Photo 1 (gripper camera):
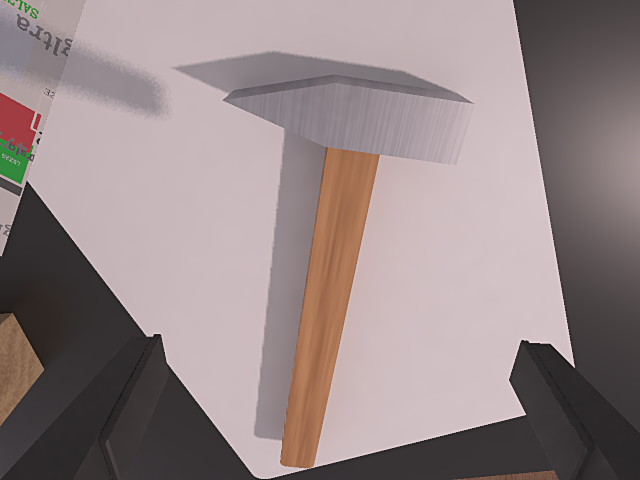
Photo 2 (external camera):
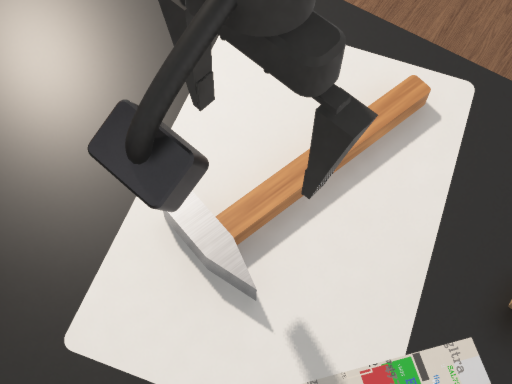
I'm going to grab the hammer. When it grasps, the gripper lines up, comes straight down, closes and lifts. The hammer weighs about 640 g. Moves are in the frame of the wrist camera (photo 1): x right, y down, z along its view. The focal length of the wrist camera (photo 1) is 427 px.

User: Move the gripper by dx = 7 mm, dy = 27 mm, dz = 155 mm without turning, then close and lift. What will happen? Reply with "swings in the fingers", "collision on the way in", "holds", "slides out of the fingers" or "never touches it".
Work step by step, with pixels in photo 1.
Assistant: Open fingertips: (262, 332) and (415, 335)
Their height above the table: 10 mm
Way in: clear.
The fingers overlap it by 11 mm from their tips.
Width at the pads: 25 mm
Once gripped, the pads press on it head-on.
Weight: about 640 g
Center of mass: (359, 150), 124 mm horizontally from the middle of where it's gripped
That's more twist than the pads can resist.
Answer: swings in the fingers
